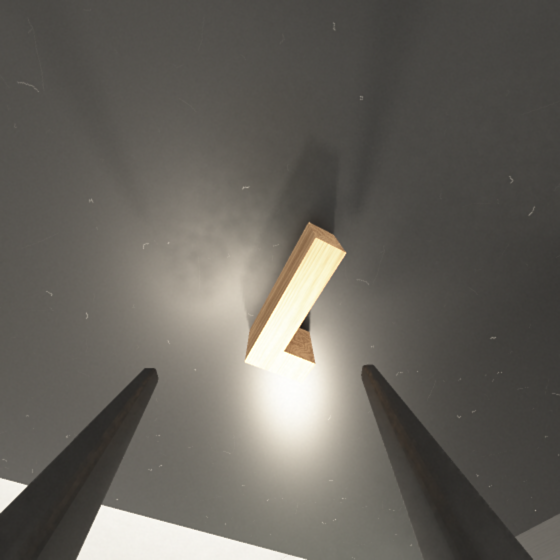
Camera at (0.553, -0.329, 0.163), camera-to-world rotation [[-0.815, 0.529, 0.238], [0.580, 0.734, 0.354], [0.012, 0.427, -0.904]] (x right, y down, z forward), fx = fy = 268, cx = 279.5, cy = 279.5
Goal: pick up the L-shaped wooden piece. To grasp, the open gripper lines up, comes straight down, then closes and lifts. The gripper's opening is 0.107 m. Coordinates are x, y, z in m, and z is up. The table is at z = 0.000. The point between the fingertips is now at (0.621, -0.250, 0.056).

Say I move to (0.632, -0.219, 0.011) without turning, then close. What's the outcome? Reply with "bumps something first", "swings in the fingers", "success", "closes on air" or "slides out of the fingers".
slides out of the fingers

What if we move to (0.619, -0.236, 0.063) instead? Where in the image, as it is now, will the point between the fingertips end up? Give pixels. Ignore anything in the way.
(277, 398)

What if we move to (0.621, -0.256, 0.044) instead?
(254, 350)

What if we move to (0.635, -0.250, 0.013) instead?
(246, 335)

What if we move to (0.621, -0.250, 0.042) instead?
(261, 353)
